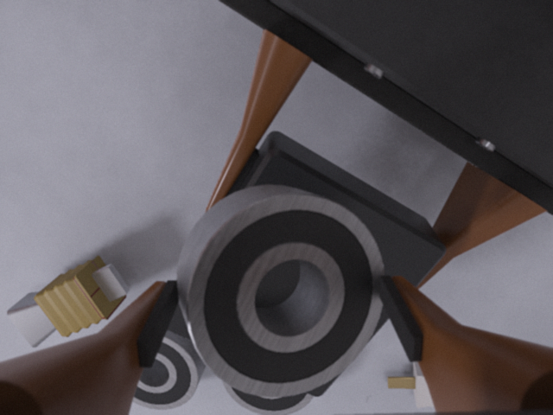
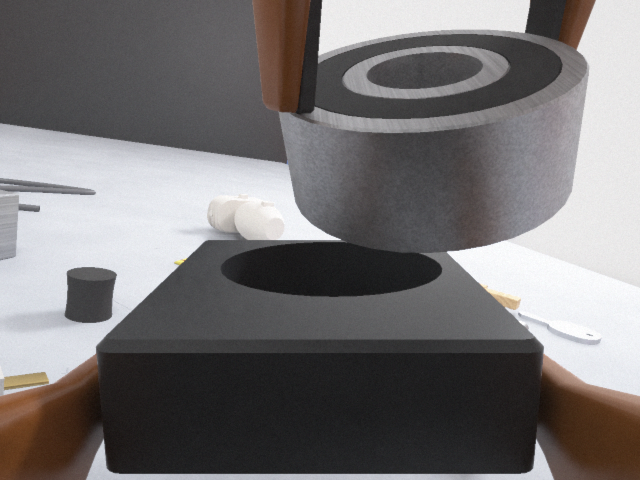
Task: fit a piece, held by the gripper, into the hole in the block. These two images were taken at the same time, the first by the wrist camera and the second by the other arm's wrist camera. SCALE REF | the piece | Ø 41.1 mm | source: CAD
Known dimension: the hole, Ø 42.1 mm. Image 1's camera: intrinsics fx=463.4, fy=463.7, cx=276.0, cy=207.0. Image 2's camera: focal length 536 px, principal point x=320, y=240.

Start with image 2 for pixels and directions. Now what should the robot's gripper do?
Tilt the piece's rear end 5 degrees right and 23 degrees away from the camera, pivoting on its leading end. Move the piece 16 mm left and 17 mm away from the camera. Then guide it straight in.
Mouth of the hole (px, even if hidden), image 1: x=278, y=307
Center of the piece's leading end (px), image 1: x=268, y=274
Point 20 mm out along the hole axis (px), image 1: x=279, y=357
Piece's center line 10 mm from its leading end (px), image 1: x=282, y=288
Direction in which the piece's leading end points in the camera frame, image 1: [-0.32, -0.15, 0.94]
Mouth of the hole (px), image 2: x=330, y=263
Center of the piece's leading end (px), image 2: x=426, y=174
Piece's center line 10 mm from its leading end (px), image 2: x=424, y=112
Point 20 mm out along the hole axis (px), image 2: x=331, y=159
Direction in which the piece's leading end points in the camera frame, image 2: [0.13, 0.82, 0.55]
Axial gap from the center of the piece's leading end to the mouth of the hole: 19 mm
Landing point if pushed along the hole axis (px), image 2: x=421, y=291
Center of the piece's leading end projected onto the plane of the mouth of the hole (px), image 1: x=268, y=235
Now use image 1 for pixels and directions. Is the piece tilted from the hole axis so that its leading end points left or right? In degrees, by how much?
18 degrees left
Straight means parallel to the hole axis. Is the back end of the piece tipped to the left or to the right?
right
